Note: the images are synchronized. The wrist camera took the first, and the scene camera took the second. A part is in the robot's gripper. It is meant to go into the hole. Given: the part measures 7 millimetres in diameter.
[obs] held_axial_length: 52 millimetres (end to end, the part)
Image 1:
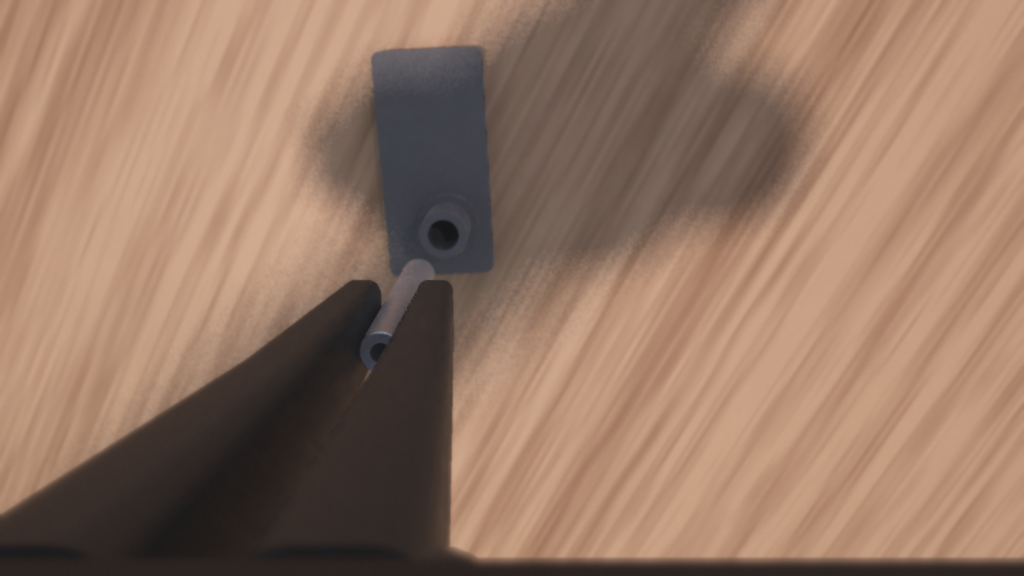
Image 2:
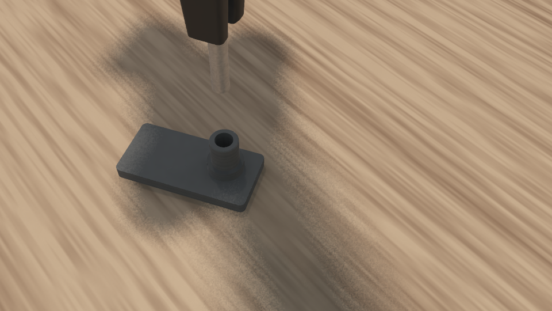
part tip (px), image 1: (418, 274)
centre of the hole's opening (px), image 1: (443, 235)
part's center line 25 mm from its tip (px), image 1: (403, 305)
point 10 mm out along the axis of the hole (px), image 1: (439, 242)
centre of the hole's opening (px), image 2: (223, 139)
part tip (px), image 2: (221, 87)
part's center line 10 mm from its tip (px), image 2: (219, 67)
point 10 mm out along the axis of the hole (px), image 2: (222, 125)
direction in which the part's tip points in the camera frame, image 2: [-0.03, 0.62, 0.79]
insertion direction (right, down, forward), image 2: [-0.03, 0.62, 0.79]
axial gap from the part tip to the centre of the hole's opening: 35.5 mm
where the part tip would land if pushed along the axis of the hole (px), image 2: (225, 145)
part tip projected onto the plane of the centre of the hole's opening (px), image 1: (434, 242)
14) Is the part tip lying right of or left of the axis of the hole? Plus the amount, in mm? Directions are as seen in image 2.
0.5 mm right
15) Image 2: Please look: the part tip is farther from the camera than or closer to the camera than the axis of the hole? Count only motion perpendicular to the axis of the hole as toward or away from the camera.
closer
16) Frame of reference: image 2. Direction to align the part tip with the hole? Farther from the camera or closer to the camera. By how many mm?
3.1 mm farther
